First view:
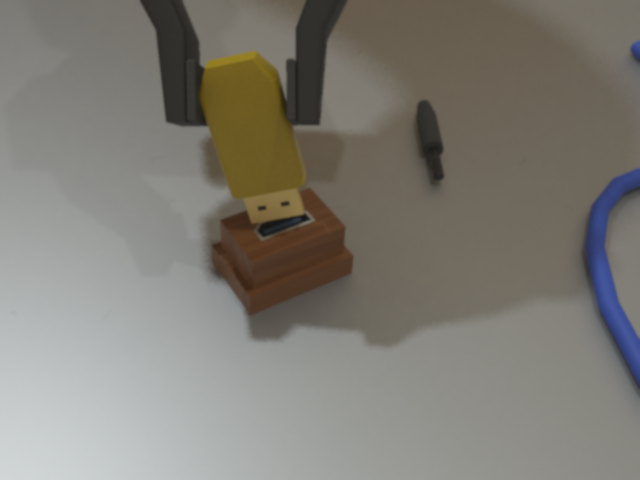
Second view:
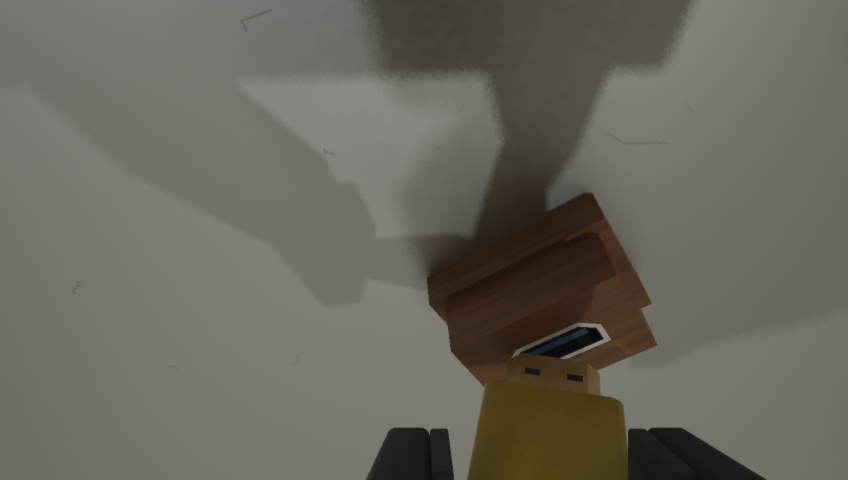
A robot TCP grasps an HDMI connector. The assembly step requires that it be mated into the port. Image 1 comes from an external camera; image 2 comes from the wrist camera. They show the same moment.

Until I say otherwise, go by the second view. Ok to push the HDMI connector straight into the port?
Not yet. Tilt the HDMI connector's tail end 12° right and 14° farther from the camera, pivoting on its tip. Twist it 32° counterclockwise, as seen from its tail end. Shift the HDMI connector 1.2 mm right. Then slide it straight in.
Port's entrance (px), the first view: (282, 223)
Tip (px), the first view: (278, 215)
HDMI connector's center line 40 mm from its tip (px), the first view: (235, 74)
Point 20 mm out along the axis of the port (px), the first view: (283, 163)
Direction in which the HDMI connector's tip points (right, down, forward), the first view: [0.23, 0.82, 0.53]
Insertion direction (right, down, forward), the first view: [-0.04, 0.73, 0.68]
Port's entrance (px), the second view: (555, 348)
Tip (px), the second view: (552, 367)
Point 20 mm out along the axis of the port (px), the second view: (589, 461)
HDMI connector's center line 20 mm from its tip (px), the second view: (547, 469)
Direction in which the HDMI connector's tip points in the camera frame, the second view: [0.21, -0.47, 0.86]
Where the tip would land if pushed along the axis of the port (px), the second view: (548, 351)
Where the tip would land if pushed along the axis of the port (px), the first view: (278, 224)
